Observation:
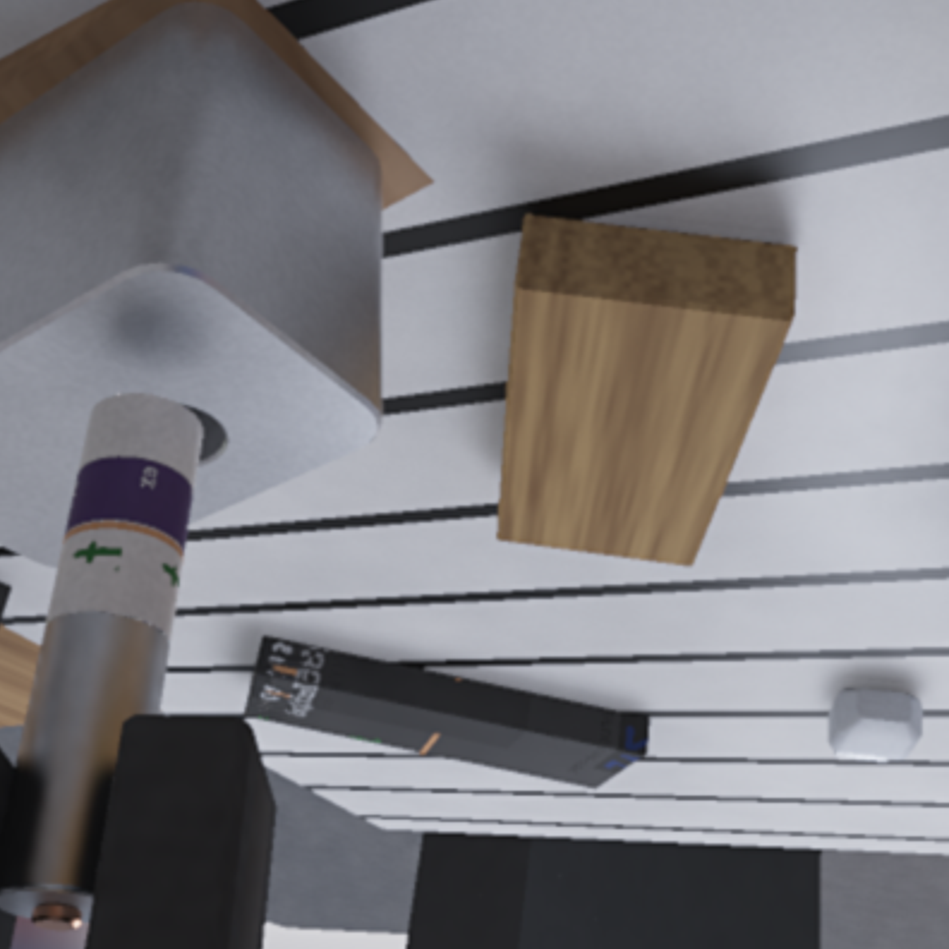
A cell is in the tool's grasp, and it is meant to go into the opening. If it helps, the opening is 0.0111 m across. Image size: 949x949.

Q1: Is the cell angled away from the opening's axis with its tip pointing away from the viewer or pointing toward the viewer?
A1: Toward
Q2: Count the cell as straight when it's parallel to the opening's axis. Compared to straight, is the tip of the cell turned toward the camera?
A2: Yes
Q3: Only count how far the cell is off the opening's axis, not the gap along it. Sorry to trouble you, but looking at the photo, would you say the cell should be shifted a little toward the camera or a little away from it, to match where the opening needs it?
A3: away
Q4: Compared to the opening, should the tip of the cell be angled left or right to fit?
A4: Left.
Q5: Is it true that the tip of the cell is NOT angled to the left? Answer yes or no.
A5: yes
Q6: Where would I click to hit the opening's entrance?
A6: [170, 437]
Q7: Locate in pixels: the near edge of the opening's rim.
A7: [174, 405]
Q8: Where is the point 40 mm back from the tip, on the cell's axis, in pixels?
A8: [68, 853]
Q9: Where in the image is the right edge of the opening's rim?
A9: [224, 443]
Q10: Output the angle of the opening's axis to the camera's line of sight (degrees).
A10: 55°
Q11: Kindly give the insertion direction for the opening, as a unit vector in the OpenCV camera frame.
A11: [-0.02, -0.80, 0.59]
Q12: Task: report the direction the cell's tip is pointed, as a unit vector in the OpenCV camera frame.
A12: [0.03, -0.83, 0.56]
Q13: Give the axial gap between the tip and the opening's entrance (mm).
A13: 6 mm
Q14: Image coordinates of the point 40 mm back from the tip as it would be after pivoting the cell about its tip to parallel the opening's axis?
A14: [91, 847]
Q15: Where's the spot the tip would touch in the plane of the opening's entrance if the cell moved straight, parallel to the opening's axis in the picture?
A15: [153, 376]
